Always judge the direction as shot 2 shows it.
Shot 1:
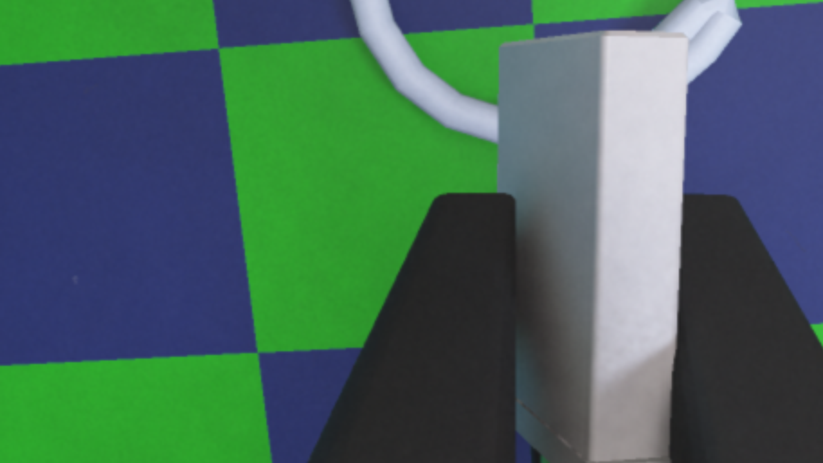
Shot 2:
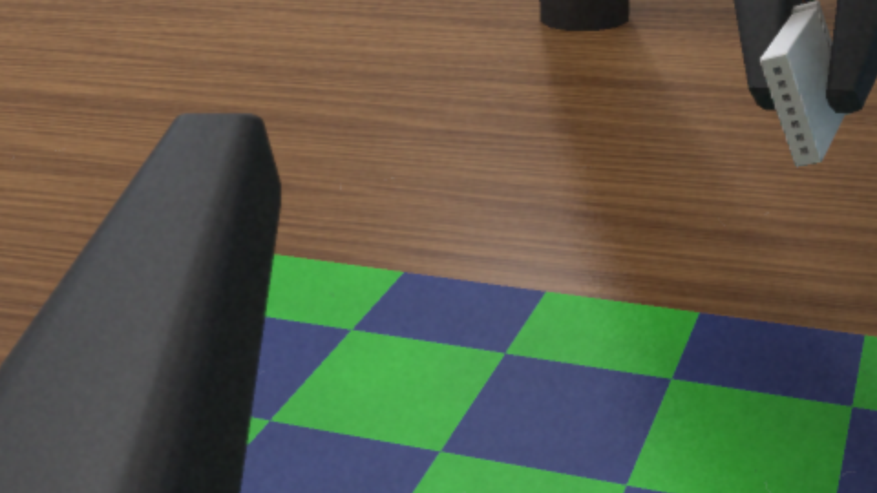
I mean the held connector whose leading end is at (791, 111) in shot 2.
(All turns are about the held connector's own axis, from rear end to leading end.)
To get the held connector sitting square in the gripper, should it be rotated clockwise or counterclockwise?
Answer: clockwise
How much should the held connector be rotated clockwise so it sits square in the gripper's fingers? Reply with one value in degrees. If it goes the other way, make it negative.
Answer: 15.9
